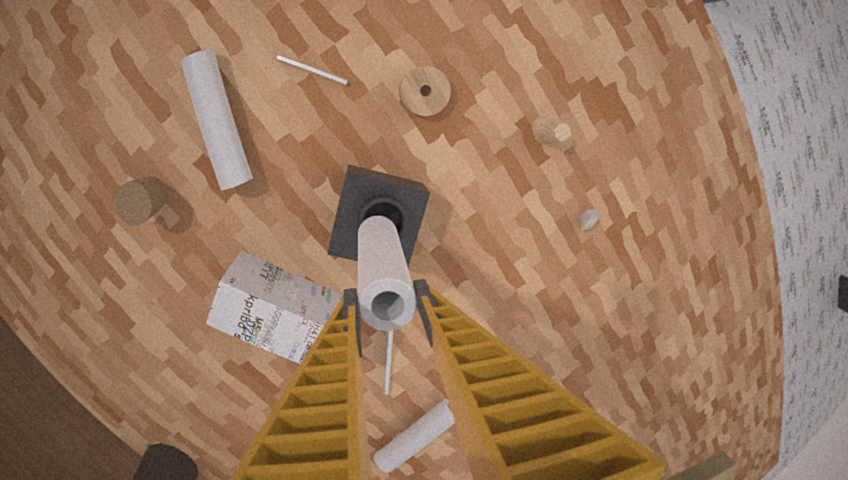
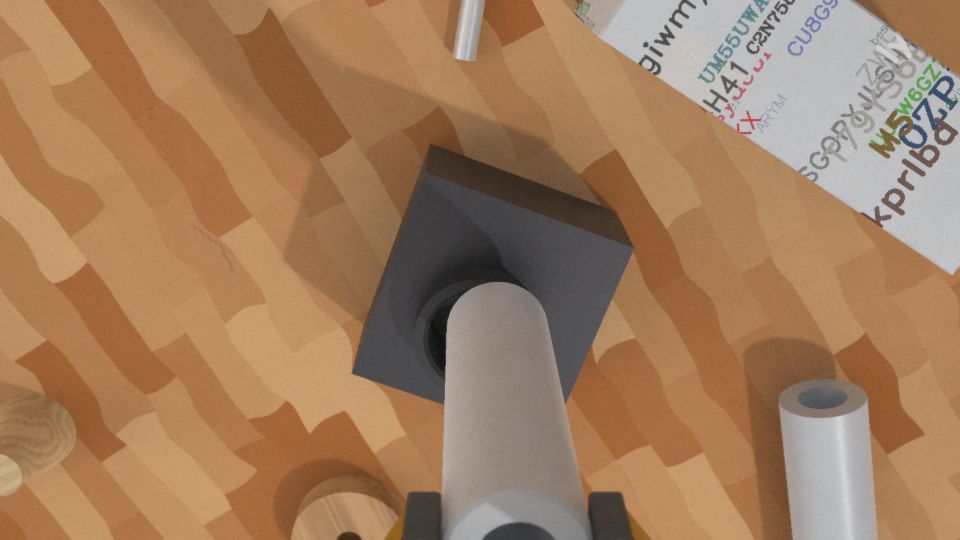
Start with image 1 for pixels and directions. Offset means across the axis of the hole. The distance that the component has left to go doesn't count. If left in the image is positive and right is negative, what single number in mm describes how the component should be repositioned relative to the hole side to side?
-5 mm
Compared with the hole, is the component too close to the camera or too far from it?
Too far
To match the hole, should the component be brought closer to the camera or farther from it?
Closer
